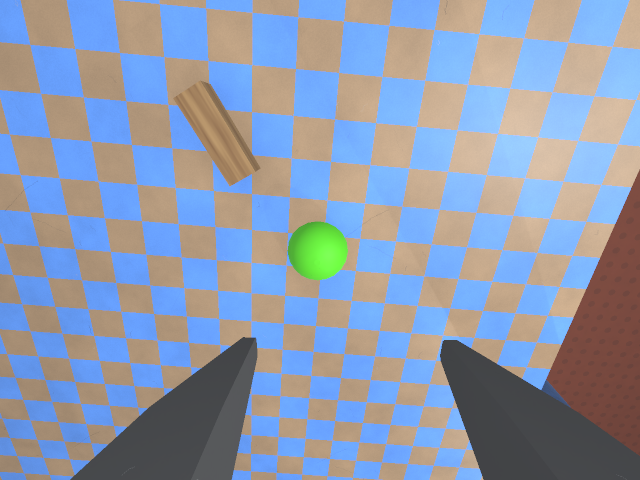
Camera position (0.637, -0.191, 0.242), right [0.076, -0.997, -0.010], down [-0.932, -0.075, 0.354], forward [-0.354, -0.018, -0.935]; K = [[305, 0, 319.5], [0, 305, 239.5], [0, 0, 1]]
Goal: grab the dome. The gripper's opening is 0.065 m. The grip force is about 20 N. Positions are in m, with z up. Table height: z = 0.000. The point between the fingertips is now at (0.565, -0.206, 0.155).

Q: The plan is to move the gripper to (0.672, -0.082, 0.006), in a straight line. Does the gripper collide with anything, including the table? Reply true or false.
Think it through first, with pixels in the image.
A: Path of the gripper's tip: (349, 347) to (166, 55)
Height above the table: 0.155 m to 0.006 m
Nothing is in the way.
Answer: false

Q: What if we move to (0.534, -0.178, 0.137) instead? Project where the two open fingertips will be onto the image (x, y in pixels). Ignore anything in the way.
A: (201, 371) and (348, 373)

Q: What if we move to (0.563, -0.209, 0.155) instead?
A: (264, 350) and (447, 352)

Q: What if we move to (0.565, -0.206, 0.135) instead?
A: (266, 313) and (423, 315)

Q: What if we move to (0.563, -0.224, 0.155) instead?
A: (306, 352) and (490, 355)

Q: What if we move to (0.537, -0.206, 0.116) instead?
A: (272, 339) and (401, 341)

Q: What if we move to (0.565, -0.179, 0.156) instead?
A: (178, 342) and (365, 345)

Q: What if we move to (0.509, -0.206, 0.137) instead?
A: (264, 415) and (402, 417)

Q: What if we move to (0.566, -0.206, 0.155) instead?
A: (257, 342) and (442, 344)
